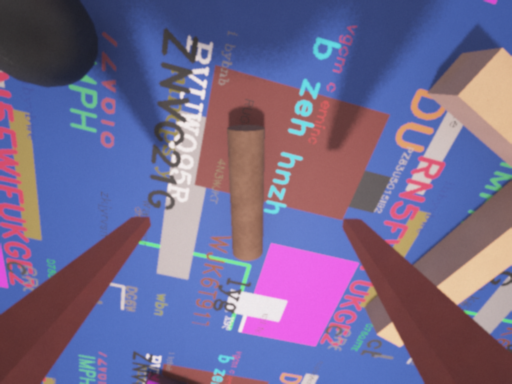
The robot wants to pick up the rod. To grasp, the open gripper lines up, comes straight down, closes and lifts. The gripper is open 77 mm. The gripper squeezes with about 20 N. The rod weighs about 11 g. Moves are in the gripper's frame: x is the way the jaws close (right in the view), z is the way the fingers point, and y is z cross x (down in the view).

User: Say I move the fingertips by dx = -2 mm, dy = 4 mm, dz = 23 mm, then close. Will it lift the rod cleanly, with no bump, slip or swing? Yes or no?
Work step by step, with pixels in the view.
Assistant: Open fingertips: [166, 203] and [323, 205]
Their height above the table: 20 mm
Way in: clear.
Between the pads: nothing. They close 2 mm short of it.
Answer: No
